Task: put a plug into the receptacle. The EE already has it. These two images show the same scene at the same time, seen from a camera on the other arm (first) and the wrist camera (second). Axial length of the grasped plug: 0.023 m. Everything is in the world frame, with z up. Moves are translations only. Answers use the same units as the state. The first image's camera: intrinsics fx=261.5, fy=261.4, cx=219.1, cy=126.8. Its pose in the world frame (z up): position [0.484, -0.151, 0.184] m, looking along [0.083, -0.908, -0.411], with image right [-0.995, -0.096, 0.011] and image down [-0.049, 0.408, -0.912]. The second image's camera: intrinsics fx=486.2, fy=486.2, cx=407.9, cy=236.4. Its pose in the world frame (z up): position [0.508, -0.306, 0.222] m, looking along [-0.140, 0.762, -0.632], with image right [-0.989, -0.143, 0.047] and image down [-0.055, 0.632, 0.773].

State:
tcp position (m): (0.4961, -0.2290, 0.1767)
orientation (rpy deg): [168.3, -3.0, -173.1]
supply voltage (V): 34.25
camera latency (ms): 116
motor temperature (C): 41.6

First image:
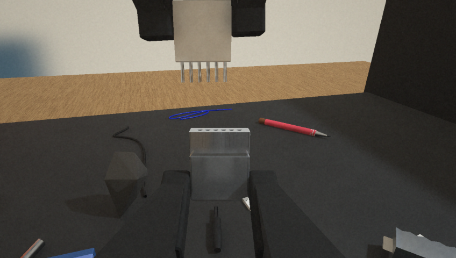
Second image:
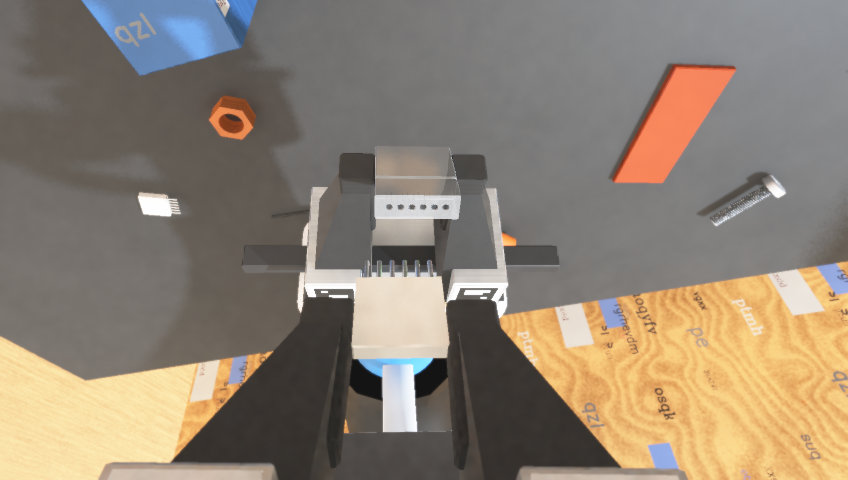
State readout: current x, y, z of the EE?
(0.4961, -0.2290, 0.1767)
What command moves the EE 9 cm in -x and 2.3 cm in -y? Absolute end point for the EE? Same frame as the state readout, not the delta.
(0.4061, -0.2520, 0.1767)
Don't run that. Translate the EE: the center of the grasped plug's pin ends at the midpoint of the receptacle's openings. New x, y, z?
(0.4912, -0.2289, 0.1612)
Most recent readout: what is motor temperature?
41.6 C
